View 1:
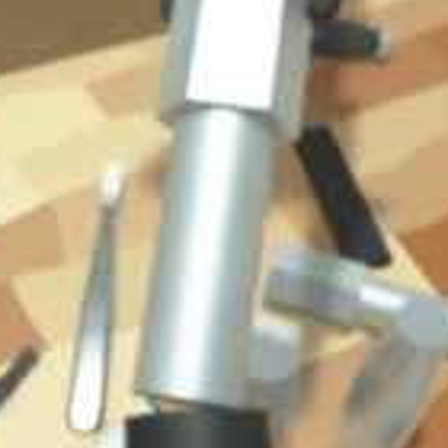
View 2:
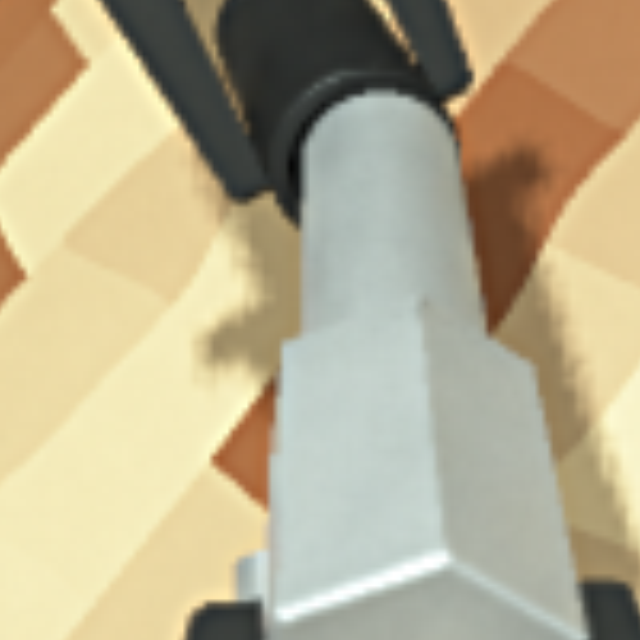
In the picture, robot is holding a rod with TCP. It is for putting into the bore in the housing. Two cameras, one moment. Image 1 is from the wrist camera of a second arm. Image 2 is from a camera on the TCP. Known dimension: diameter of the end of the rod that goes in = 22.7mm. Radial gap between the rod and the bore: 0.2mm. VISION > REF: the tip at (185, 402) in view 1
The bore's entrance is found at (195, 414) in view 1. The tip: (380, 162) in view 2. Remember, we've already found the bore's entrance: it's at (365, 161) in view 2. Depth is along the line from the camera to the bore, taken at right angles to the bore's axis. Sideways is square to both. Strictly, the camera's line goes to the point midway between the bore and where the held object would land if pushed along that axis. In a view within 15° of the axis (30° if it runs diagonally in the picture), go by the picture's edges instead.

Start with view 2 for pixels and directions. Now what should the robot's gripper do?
Swing the rod's tail end 11.6 degrees right, pivoting on its tip. Move the rod 1.8 mm left. Then slide it straight in.
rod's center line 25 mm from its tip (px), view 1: (203, 280)
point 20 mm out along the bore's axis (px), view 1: (190, 313)
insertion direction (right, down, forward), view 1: [0.04, 0.93, -0.35]
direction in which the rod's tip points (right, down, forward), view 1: [-0.16, 0.93, -0.34]
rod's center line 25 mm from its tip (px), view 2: (387, 252)
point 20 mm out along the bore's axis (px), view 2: (397, 220)
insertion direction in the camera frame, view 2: [-0.19, -0.31, 0.93]
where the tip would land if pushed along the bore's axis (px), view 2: (376, 156)
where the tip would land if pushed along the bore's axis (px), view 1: (186, 415)
